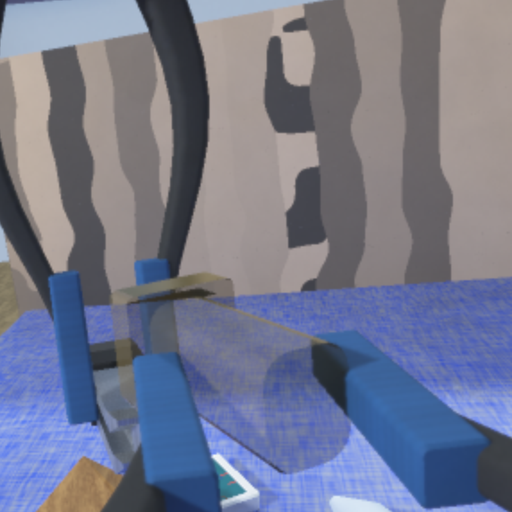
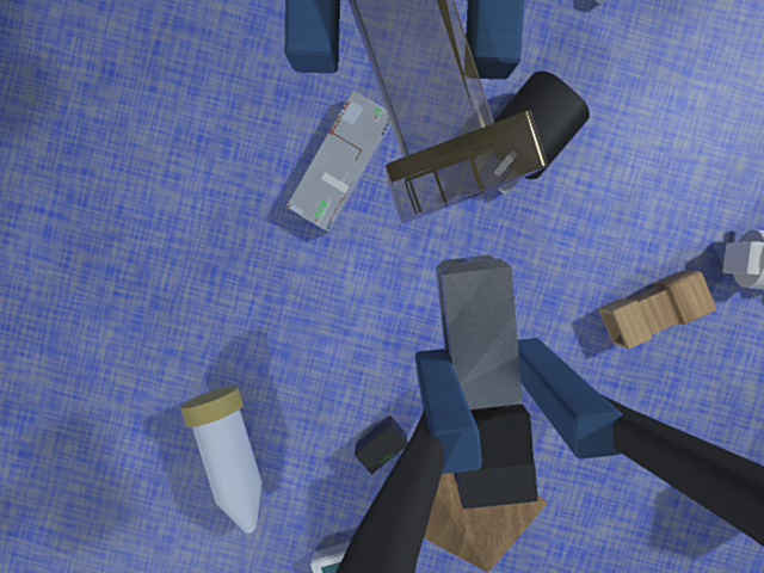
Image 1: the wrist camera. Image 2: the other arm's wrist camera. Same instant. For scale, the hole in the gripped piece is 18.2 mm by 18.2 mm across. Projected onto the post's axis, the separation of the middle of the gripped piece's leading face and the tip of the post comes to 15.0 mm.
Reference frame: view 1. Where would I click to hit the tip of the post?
[145, 440]
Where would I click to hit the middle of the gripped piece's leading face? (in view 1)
[166, 335]
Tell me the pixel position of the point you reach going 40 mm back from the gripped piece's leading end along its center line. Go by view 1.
[275, 391]
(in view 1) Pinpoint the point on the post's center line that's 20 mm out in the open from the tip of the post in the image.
[164, 475]
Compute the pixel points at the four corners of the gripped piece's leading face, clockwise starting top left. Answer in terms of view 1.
[108, 291], [210, 270], [219, 375], [121, 401]
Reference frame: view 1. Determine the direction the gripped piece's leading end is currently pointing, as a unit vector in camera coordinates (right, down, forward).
[-0.36, -0.14, 0.92]
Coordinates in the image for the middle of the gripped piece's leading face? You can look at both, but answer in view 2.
[464, 199]
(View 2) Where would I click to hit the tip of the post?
[470, 259]
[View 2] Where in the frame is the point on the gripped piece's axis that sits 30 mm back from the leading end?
[411, 43]
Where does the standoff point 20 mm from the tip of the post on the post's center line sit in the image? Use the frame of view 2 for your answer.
[462, 182]
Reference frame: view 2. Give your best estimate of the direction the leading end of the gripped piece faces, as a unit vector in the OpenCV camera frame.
[0.34, 0.94, 0.09]
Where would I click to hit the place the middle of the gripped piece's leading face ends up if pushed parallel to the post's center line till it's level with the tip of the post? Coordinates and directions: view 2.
[471, 277]
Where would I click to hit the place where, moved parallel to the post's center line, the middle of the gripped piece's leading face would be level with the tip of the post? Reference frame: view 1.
[151, 321]
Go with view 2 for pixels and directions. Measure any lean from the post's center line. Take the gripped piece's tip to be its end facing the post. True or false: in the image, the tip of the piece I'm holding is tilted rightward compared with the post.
True
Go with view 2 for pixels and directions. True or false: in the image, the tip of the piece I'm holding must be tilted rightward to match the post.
False
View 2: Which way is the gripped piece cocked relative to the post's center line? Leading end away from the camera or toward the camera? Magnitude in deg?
toward, 1°
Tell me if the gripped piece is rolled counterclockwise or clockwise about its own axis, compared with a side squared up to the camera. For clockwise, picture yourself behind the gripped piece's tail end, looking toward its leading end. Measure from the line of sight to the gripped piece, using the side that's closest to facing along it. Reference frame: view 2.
counterclockwise
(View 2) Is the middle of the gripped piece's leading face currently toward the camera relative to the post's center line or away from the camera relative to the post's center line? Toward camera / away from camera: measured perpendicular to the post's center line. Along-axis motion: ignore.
toward
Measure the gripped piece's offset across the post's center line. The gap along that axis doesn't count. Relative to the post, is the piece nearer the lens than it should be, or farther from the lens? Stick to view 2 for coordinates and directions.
Nearer
